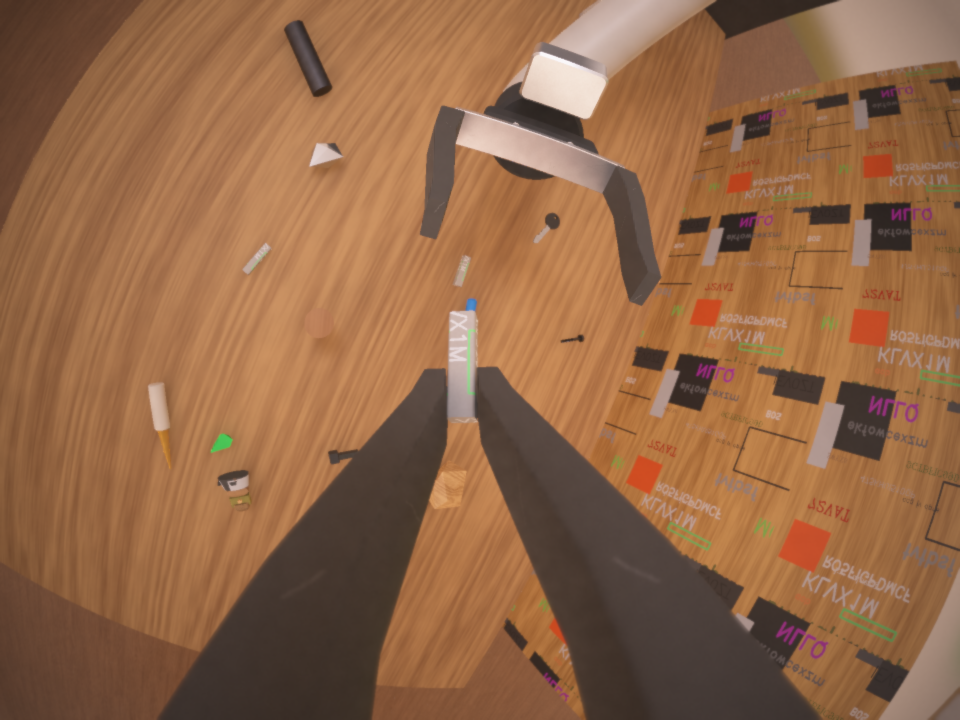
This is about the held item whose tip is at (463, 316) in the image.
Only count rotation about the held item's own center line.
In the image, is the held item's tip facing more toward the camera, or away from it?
Away
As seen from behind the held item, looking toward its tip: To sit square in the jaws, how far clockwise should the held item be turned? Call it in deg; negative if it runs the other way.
9
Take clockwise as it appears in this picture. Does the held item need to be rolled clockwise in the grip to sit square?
Yes
